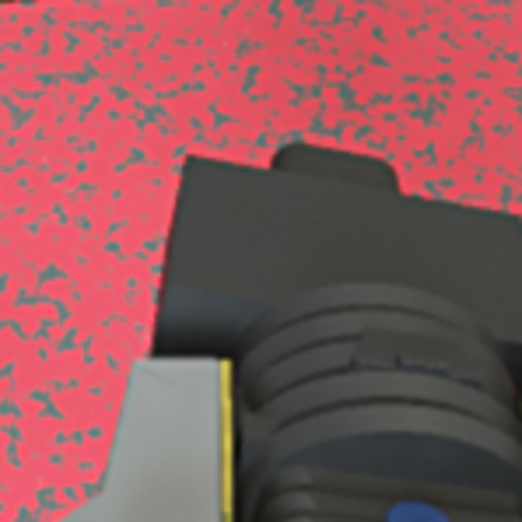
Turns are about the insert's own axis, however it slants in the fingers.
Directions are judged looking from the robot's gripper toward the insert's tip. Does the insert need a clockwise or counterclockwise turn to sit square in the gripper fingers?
Counterclockwise
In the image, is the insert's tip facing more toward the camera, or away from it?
Away
